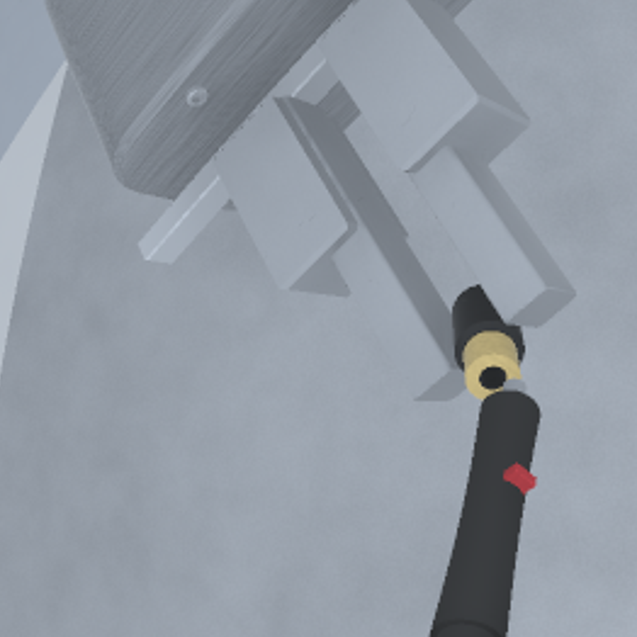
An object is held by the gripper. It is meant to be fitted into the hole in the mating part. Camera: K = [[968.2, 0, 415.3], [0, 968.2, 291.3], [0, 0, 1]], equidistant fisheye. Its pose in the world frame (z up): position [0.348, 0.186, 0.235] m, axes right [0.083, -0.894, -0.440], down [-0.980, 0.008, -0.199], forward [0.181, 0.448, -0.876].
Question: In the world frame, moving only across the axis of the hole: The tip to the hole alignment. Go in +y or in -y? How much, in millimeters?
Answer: 3.1 mm +y
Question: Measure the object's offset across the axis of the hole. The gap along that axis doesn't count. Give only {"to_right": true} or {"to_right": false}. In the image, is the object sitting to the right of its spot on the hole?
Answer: {"to_right": true}
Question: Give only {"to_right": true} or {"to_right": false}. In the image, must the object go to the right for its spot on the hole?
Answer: {"to_right": false}
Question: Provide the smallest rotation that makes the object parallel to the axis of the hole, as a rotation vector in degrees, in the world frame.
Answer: [8, 4, 9]
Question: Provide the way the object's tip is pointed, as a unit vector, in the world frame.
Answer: [0.70, 0.19, -0.69]
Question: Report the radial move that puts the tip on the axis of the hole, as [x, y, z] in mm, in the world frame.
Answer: [-0.3, 3.1, 1.5]
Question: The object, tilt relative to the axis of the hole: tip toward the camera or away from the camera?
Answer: Toward
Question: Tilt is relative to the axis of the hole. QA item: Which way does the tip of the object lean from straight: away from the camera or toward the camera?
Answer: The tip leans 5° toward the camera.
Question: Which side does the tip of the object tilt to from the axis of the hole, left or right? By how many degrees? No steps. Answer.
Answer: 12° right
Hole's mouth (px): (493, 378)
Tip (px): (514, 387)
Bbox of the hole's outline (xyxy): [480, 367, 505, 389]
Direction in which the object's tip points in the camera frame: [0.19, -0.55, 0.81]
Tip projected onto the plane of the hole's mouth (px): (513, 378)
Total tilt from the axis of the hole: 13°
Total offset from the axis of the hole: 3.4 mm
